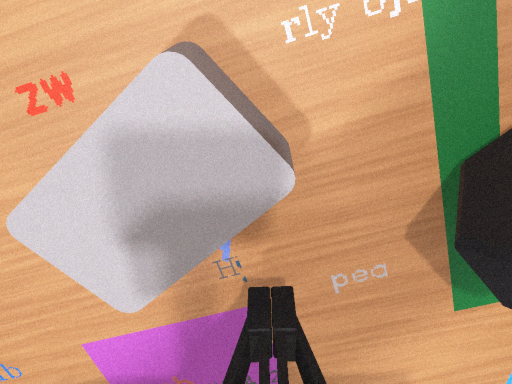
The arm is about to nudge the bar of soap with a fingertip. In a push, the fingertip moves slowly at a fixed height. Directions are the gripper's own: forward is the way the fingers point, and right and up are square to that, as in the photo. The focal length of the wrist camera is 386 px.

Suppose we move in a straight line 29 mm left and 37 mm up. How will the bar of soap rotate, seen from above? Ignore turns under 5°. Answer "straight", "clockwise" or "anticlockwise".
straight
